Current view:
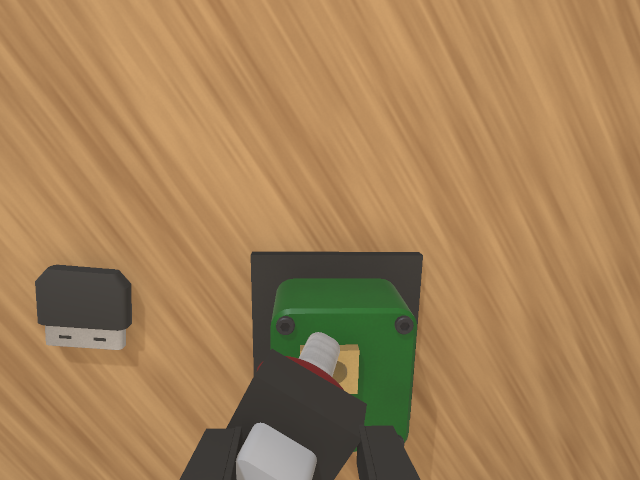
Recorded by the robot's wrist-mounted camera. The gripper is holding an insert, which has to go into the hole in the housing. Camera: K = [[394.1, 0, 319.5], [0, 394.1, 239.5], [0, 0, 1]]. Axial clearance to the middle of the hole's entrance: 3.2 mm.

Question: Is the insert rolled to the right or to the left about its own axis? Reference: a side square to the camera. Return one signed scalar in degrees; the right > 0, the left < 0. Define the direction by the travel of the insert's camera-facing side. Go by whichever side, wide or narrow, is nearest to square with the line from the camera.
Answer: 8

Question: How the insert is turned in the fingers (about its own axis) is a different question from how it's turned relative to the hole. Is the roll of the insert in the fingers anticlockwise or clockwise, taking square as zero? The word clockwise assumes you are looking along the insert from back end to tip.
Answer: clockwise

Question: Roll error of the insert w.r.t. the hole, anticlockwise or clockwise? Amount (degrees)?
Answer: 26° clockwise

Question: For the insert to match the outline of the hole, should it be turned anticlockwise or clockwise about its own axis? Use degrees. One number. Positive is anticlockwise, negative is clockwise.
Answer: 26

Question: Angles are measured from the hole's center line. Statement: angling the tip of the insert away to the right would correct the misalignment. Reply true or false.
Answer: false

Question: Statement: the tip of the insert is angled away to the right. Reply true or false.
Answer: true

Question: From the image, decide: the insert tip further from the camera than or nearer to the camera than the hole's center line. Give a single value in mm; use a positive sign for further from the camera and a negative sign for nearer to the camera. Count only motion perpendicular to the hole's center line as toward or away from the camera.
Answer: -12.8

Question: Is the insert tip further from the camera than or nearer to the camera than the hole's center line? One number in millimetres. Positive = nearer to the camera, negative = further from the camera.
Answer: 12.8

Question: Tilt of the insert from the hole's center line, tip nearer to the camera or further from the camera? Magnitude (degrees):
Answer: 2° further
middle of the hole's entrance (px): (329, 373)
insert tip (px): (324, 345)
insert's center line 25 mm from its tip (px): (306, 388)
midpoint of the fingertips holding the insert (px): (300, 444)
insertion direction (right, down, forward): [-0.04, -0.23, 0.97]
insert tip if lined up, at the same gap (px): (329, 378)
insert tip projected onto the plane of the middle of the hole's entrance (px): (323, 340)
